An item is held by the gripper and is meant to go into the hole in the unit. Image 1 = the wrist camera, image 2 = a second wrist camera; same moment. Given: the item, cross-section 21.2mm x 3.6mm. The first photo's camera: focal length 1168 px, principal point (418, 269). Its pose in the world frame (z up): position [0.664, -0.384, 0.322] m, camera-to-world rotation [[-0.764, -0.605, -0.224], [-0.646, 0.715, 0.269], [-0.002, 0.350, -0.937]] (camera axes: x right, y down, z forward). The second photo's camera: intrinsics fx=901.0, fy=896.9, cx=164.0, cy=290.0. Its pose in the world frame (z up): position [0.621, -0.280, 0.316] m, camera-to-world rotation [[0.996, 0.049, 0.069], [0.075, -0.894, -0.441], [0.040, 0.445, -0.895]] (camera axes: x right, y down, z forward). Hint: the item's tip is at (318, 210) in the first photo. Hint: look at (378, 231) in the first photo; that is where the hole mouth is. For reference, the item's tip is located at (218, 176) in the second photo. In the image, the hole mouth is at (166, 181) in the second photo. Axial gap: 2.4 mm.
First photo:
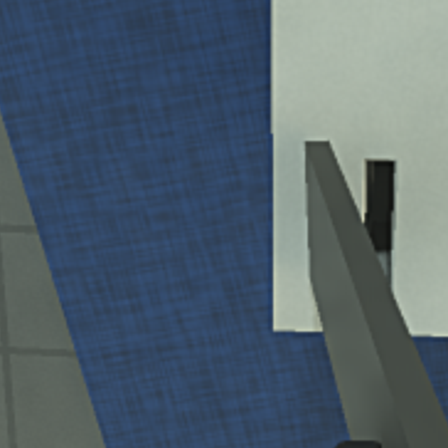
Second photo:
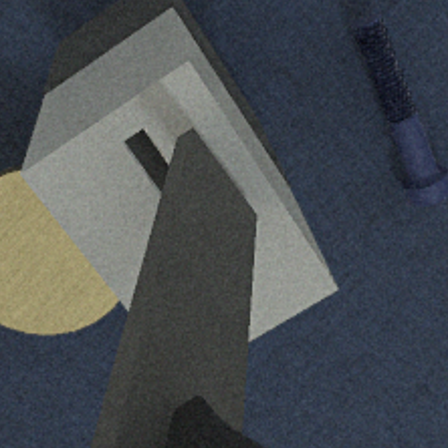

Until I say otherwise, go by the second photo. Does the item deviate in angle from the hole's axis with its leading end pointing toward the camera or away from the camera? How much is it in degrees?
Toward, 3°
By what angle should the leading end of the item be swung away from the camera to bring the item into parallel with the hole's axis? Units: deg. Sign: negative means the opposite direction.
3
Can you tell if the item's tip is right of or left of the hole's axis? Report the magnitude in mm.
Right, 9.7 mm
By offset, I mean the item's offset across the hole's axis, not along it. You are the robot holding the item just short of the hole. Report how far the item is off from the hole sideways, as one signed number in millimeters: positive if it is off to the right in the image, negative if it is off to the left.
+9.7 mm
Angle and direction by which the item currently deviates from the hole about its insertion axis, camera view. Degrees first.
2° counterclockwise
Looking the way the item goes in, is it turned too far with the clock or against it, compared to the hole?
Against it
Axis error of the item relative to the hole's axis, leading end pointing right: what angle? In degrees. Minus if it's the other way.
10
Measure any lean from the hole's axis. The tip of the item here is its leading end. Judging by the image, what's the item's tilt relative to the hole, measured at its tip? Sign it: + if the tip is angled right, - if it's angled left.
10°
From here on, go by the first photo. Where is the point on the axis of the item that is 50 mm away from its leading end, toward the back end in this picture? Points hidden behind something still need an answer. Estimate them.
(365, 353)
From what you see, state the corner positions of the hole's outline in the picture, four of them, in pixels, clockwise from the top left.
(366, 161), (394, 162), (390, 299), (362, 298)
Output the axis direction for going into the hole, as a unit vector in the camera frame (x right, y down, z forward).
[0.00, -0.35, 0.94]
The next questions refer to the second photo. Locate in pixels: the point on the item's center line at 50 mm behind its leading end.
(193, 324)
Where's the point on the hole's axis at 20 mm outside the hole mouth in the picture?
(171, 221)
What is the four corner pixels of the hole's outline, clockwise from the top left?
(124, 142), (143, 129), (206, 219), (188, 231)
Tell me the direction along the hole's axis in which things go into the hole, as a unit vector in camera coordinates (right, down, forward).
[-0.04, -0.45, 0.89]
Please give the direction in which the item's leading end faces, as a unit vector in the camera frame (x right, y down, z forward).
[0.12, -0.52, 0.84]
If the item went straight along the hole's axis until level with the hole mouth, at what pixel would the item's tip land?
(216, 172)
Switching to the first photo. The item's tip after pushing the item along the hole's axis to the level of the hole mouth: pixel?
(320, 205)
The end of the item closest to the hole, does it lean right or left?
It leans left.
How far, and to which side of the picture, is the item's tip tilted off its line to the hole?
10° to the left
